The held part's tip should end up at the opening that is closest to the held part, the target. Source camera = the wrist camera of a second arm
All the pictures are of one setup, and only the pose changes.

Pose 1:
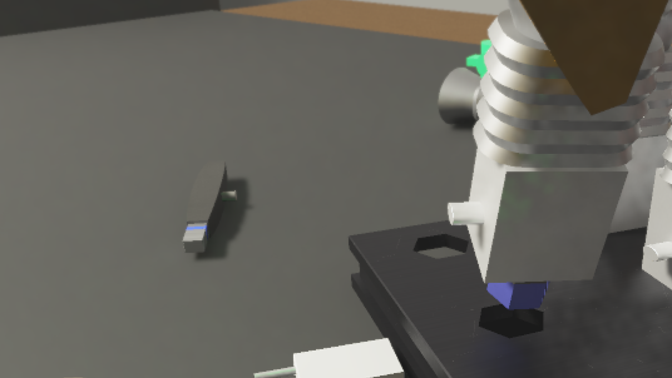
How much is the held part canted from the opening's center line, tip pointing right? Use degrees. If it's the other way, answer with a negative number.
-8
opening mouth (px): (511, 319)
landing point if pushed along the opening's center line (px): (516, 312)
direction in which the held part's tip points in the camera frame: [-0.12, 0.72, 0.69]
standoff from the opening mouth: 6 mm

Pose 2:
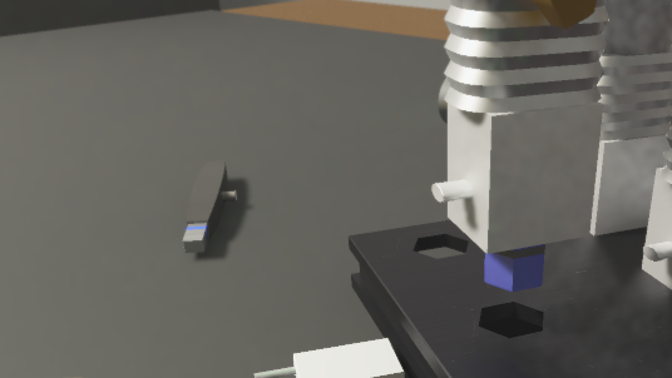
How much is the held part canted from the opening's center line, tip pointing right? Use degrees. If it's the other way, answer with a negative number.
0
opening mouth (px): (511, 319)
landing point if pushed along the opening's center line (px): (511, 319)
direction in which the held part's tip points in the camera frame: [-0.01, 0.87, 0.49]
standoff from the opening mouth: 11 mm

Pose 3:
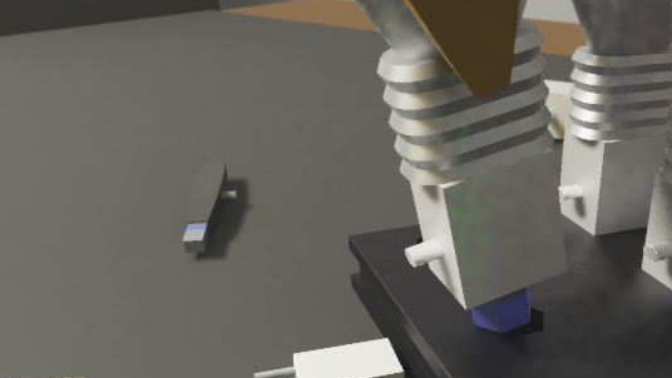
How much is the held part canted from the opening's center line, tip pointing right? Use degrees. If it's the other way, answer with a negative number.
10
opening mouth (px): (511, 319)
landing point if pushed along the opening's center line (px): (502, 320)
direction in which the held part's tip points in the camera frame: [0.17, 0.82, 0.55]
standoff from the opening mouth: 2 mm

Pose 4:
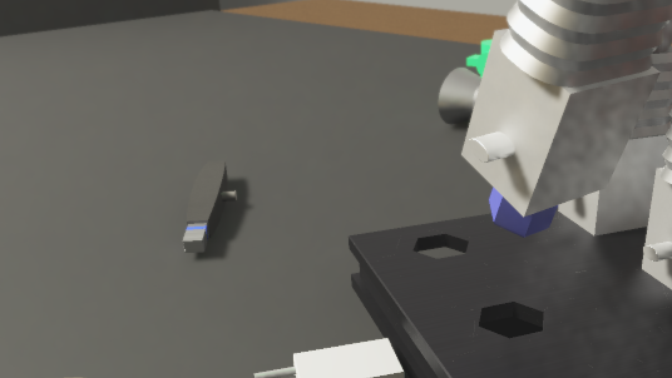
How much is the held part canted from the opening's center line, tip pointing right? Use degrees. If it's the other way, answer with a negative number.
-14
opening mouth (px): (511, 319)
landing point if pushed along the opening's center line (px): (513, 308)
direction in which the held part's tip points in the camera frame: [-0.21, 0.66, 0.72]
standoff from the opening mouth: 25 mm

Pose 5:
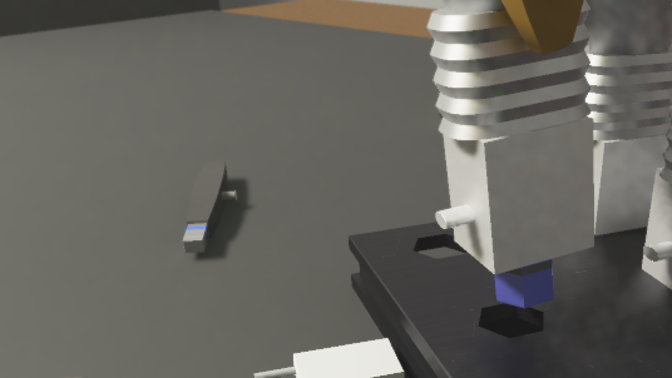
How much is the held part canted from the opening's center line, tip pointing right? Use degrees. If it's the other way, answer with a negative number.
6
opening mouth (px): (511, 319)
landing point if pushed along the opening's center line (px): (524, 316)
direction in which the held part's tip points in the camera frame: [0.10, 0.88, 0.47]
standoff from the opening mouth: 7 mm

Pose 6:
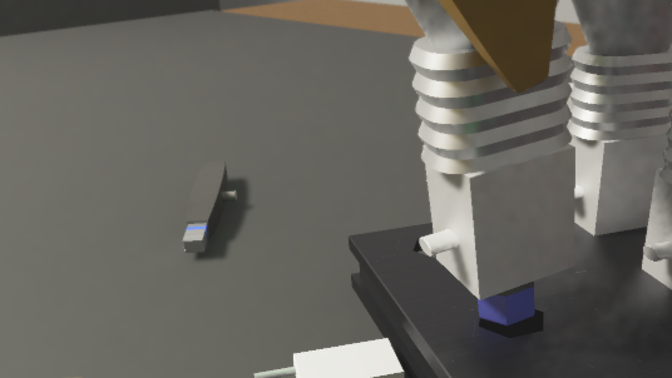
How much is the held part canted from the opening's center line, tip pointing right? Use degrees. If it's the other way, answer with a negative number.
5
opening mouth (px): (511, 319)
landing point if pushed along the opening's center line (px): (506, 313)
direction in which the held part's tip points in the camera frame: [0.09, 0.83, 0.55]
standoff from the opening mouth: 1 mm

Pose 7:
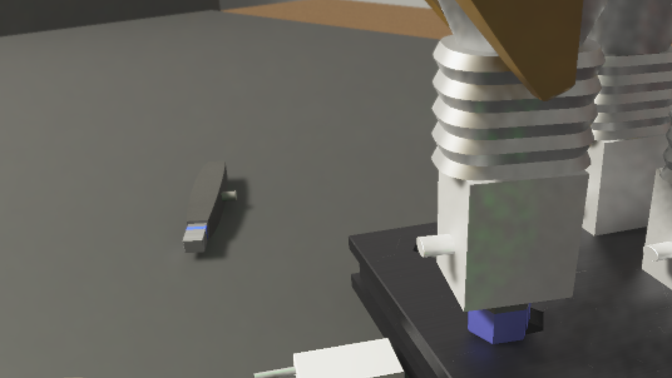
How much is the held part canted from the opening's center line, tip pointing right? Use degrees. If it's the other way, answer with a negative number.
-2
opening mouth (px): (511, 319)
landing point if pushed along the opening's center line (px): (498, 328)
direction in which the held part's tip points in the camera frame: [-0.03, 0.84, 0.54]
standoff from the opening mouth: 1 mm

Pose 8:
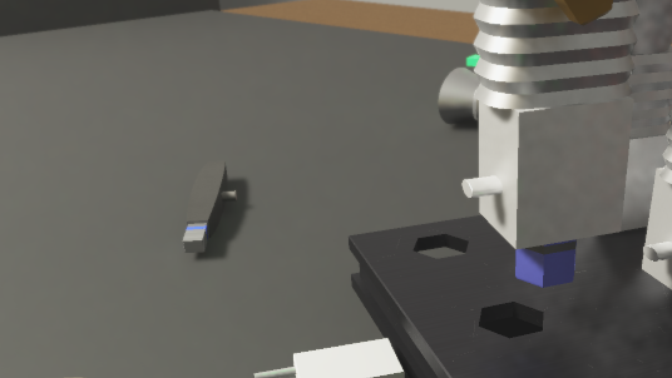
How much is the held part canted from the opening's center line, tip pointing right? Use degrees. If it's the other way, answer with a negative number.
2
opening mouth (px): (511, 319)
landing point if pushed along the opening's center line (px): (542, 317)
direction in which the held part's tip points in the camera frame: [0.02, 0.87, 0.49]
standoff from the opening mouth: 12 mm
